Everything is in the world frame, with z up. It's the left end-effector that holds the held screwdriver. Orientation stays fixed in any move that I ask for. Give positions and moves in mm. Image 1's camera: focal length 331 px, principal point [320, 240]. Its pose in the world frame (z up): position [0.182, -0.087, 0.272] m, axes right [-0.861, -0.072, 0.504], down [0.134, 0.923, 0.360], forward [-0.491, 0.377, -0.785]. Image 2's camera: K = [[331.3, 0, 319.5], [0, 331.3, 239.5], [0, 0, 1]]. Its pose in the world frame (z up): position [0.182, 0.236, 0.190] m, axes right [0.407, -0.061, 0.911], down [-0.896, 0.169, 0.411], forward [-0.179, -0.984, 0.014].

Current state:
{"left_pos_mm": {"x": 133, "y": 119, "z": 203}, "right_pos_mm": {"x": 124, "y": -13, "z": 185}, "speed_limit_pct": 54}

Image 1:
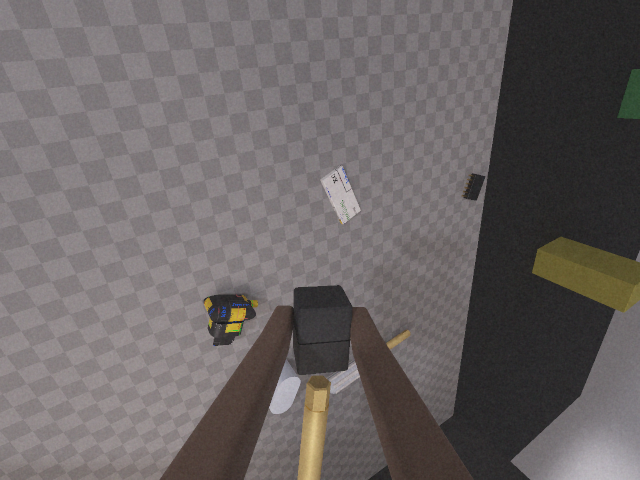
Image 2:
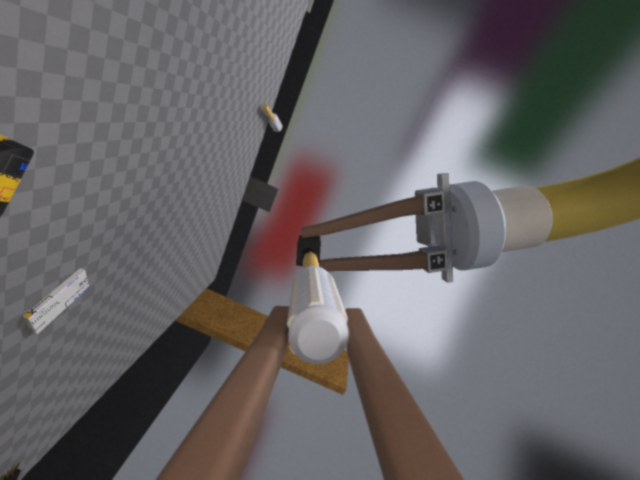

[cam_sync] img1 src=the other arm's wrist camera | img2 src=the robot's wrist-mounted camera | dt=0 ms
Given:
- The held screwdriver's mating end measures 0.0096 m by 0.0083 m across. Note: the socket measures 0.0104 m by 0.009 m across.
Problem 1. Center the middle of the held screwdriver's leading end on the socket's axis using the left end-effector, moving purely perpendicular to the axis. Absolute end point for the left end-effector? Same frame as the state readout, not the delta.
{"x": 132, "y": 119, "z": 202}
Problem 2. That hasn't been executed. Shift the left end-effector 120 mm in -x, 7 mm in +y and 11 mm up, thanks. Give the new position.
{"x": 13, "y": 126, "z": 214}
